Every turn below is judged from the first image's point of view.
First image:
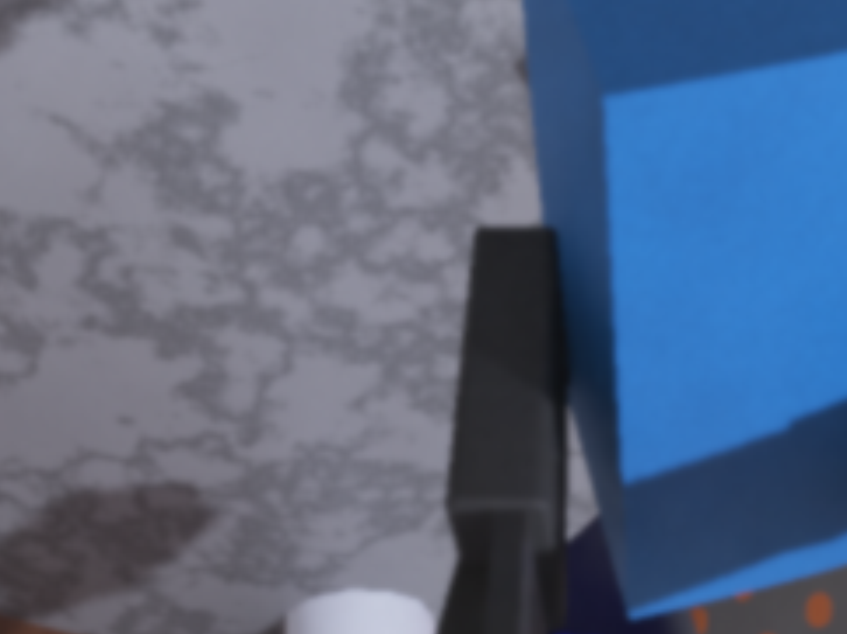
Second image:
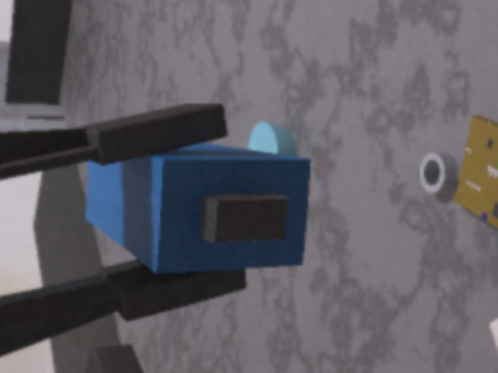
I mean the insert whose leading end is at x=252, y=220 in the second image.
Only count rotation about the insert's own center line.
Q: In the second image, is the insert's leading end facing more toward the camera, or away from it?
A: Toward

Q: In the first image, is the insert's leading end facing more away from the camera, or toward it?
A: Away

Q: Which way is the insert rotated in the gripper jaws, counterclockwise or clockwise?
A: Counterclockwise

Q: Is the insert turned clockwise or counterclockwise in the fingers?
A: Counterclockwise
